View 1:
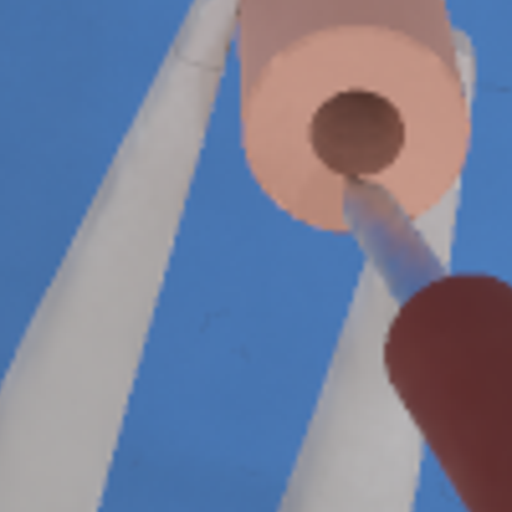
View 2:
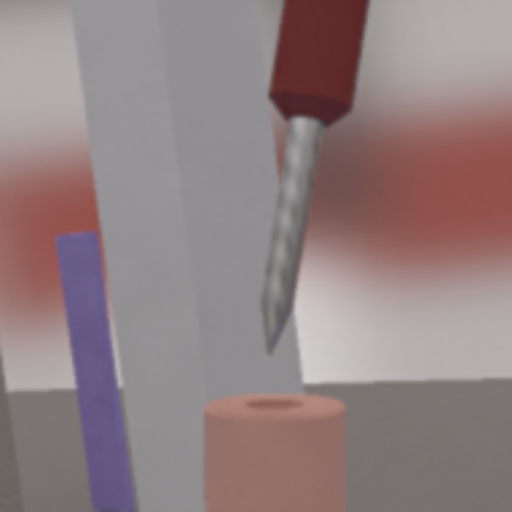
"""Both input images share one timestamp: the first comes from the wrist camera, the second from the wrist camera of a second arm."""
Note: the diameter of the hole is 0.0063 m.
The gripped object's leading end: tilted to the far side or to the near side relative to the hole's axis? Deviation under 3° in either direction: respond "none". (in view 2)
Near side
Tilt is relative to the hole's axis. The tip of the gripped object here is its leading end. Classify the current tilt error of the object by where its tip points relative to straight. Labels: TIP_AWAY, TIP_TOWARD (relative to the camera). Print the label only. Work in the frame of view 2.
TIP_TOWARD
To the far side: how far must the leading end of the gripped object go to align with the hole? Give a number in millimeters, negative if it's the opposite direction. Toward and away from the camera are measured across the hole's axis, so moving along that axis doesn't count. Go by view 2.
1.0
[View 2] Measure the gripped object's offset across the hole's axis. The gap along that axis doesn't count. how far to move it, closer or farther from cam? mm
farther, 1.0 mm
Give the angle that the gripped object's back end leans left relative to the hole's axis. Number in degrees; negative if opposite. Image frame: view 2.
-9.7
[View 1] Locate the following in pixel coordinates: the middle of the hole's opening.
(357, 134)
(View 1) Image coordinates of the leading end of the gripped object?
(349, 179)
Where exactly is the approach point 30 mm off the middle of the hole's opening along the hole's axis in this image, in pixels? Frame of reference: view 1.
(384, 344)
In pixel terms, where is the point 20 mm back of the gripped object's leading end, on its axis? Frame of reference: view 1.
(430, 299)
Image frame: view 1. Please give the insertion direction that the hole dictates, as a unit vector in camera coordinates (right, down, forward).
[-0.18, -0.52, 0.84]
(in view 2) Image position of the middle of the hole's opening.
(274, 404)
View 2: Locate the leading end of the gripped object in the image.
(269, 354)
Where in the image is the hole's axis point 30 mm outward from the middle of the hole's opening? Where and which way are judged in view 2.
(272, 119)
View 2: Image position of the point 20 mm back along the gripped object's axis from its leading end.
(299, 167)
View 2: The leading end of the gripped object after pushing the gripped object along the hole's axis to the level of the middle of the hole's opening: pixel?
(269, 405)
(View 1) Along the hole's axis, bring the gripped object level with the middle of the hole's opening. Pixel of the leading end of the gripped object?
(345, 145)
